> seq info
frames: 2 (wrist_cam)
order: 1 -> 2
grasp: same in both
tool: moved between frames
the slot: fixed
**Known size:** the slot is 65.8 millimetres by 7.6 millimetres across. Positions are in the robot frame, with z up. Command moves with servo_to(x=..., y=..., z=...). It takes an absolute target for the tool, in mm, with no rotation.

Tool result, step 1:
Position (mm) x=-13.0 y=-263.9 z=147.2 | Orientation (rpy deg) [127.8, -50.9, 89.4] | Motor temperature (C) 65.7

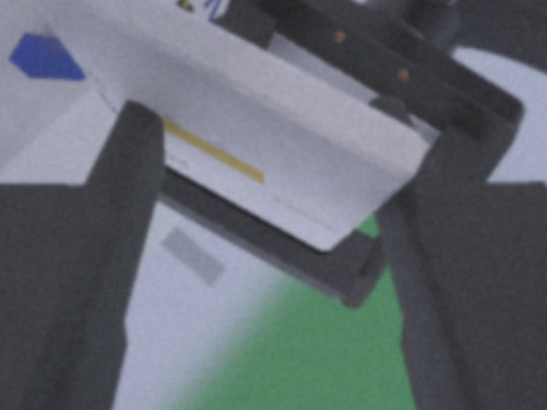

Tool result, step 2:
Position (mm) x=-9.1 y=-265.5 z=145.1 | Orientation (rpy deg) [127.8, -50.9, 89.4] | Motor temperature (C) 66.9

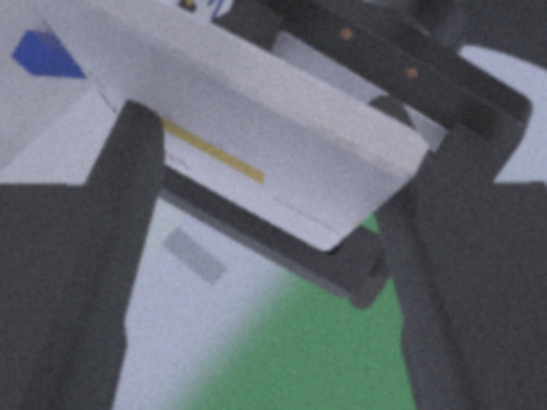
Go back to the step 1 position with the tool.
servo_to(x=-13.0, y=-263.9, z=147.2)

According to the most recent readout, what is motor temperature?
66.9 C

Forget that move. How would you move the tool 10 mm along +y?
servo_to(x=-9.1, y=-255.5, z=145.1)
